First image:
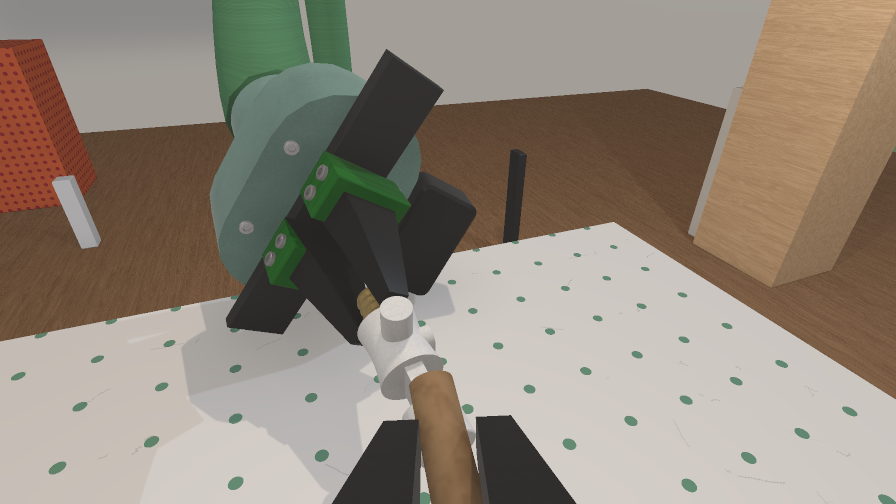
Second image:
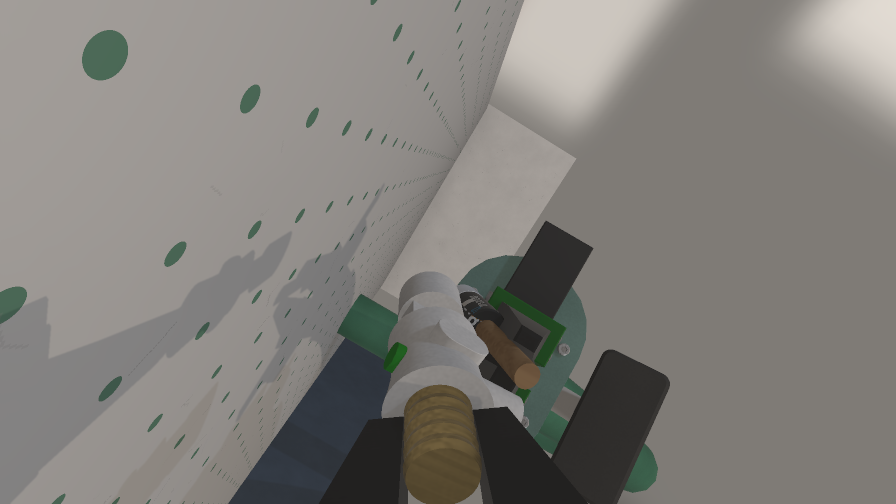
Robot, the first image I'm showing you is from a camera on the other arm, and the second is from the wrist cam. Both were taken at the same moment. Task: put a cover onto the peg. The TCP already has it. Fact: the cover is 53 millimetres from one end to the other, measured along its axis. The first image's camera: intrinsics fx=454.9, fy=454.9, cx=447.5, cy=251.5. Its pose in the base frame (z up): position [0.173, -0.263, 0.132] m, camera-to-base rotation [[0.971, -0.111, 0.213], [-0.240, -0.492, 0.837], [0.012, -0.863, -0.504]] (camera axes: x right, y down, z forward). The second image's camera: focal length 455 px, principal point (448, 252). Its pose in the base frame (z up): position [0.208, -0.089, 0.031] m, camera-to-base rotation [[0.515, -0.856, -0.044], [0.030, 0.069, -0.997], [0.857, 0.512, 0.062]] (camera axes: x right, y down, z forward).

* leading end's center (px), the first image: (449, 450)
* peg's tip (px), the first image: (431, 382)
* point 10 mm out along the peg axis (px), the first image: (420, 334)
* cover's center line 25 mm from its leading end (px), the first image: (407, 366)
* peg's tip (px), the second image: (527, 376)
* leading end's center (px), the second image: (429, 298)
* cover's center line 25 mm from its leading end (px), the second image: (434, 357)
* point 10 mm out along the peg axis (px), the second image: (543, 394)
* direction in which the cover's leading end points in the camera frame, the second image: [-0.07, -0.35, 0.93]
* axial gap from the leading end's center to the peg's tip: 1.8 mm
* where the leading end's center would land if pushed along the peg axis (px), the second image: (427, 296)
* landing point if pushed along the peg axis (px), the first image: (451, 457)

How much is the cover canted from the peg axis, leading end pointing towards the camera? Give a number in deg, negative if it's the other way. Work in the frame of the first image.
2

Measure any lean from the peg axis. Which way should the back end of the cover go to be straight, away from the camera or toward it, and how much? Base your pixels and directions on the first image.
Toward the camera, 2 degrees.

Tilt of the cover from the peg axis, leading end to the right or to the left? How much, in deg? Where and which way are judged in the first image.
13 degrees right

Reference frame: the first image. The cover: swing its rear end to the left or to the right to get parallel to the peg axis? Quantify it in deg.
13 degrees right

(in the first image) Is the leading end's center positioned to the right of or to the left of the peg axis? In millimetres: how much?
0.5 mm right

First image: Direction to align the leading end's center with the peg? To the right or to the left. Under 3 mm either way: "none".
none

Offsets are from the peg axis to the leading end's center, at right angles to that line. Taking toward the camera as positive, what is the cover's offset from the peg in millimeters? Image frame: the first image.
-36.6 mm

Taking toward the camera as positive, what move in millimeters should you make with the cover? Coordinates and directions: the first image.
36.6 mm
